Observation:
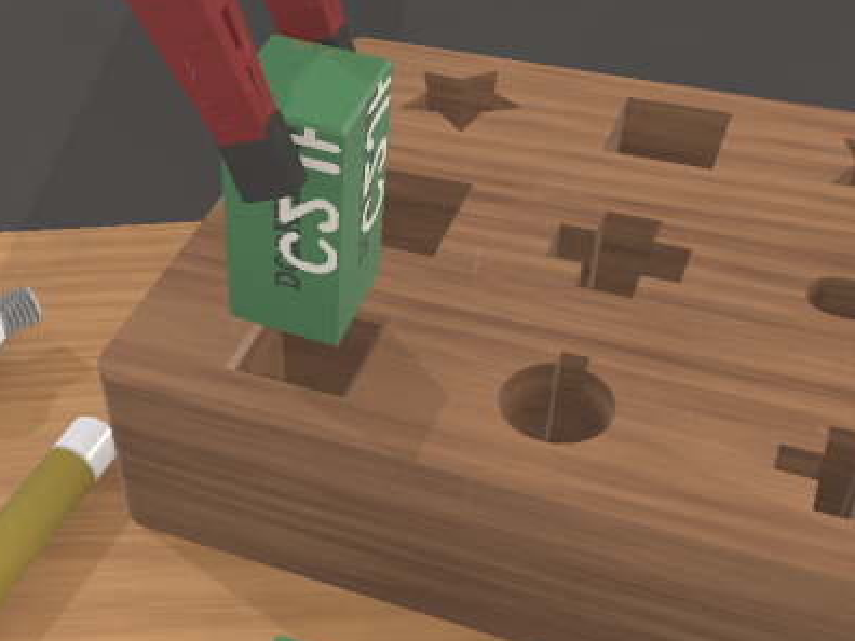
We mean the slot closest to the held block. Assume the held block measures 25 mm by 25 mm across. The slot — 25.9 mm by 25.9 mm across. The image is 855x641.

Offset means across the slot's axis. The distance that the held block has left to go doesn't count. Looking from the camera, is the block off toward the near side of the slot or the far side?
Far side
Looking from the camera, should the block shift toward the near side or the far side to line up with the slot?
Near side
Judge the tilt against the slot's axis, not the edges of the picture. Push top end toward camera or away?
away
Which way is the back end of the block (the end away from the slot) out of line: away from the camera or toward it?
Toward it
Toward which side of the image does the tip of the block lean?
Left
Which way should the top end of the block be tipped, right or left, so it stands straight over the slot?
It should be tipped left.
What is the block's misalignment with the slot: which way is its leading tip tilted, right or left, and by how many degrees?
Left, 2 degrees
